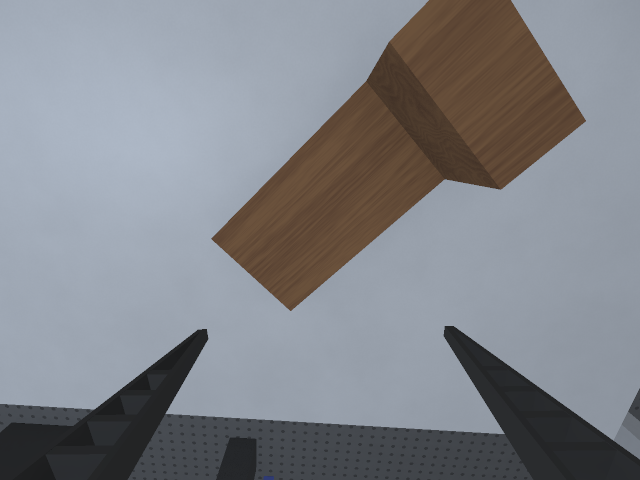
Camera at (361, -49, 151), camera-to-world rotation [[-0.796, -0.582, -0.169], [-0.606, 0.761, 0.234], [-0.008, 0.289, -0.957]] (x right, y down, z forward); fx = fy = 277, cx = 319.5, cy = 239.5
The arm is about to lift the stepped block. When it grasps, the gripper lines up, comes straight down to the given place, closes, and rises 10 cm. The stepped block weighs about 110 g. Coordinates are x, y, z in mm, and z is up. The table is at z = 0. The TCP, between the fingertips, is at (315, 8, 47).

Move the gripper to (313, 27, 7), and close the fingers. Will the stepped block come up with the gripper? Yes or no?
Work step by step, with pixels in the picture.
Open fingertips: (221, 315) and (395, 313)
Their height above the table: 7 mm
Way in: clear.
Between the pads: nothing. They close 3 mm to the side of it.
Answer: No

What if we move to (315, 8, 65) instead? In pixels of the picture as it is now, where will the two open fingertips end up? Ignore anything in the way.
(189, 362) and (463, 358)
